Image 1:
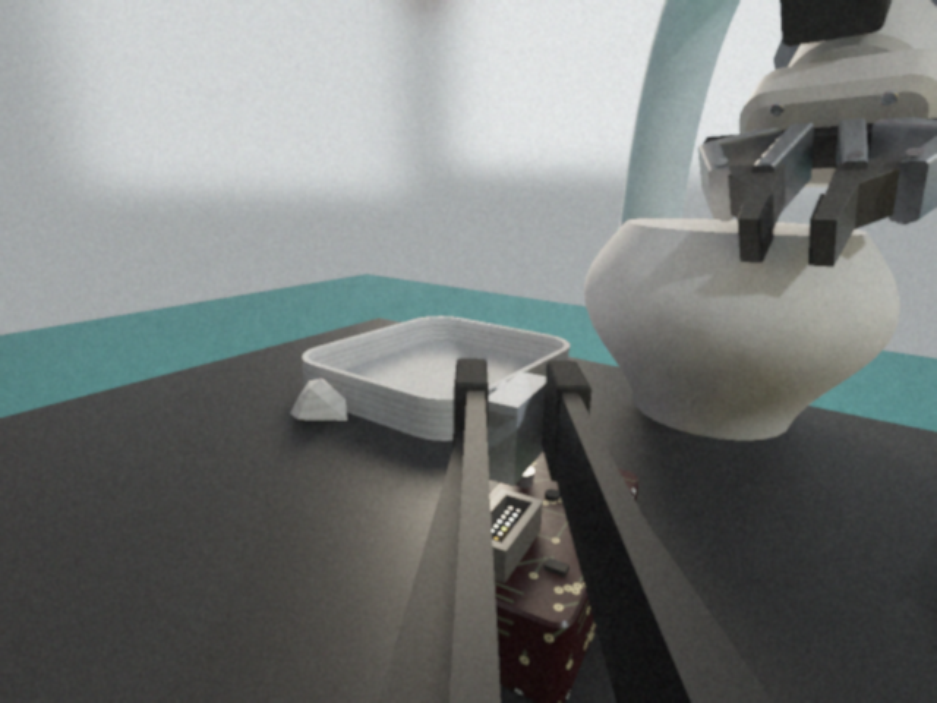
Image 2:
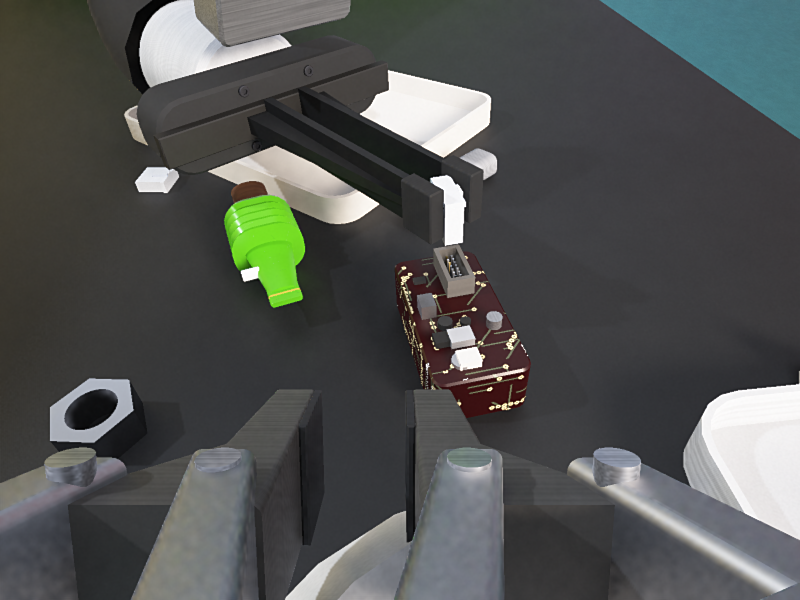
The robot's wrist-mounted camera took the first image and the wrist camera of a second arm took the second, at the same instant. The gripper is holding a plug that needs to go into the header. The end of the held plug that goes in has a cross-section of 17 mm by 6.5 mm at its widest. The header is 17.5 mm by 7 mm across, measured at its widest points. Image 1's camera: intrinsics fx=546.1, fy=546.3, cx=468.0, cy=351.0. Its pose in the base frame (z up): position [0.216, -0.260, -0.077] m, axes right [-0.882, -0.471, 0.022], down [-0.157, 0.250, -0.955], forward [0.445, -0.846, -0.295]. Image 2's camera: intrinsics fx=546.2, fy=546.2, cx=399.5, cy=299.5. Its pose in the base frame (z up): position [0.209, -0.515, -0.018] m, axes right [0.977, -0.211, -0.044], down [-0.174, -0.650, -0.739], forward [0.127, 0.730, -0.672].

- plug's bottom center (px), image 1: x=515, y=465
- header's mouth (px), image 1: x=504, y=516
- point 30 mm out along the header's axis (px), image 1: x=509, y=391
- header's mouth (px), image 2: x=453, y=262
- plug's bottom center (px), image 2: x=446, y=231
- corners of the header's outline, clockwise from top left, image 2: x=438, y=250, x=455, y=247, x=469, y=274, x=451, y=278
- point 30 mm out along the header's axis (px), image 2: x=455, y=194
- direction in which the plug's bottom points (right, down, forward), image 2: [0.04, 0.74, 0.67]
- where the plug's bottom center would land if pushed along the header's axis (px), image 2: x=446, y=261
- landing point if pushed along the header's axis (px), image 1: x=512, y=522

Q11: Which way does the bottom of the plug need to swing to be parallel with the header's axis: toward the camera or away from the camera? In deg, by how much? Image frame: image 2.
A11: 0 degrees

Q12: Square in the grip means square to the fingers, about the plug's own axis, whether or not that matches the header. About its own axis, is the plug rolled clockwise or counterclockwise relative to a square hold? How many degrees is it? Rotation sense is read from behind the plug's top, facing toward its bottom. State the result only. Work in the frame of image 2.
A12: clockwise, 27 degrees

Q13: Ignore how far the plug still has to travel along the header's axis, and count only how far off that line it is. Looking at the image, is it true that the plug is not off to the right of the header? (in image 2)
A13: Yes

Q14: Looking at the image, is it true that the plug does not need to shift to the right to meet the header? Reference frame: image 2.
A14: No

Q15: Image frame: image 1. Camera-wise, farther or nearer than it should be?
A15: Nearer

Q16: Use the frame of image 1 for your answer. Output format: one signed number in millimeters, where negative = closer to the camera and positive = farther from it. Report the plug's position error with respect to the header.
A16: -2.0
